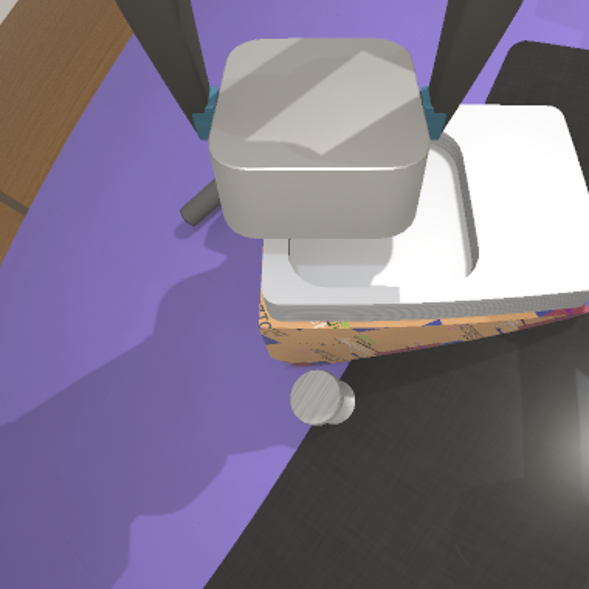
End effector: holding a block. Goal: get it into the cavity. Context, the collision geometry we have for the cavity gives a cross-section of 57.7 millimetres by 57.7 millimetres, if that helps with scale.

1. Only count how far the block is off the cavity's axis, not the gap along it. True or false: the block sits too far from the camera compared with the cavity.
True
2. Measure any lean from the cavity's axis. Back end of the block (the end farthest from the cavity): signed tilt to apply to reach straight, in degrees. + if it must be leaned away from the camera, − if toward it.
-9.0°
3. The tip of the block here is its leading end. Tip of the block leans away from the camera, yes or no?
No
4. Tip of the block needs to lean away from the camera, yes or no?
Yes
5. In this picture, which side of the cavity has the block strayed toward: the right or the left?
It has strayed toward the left.
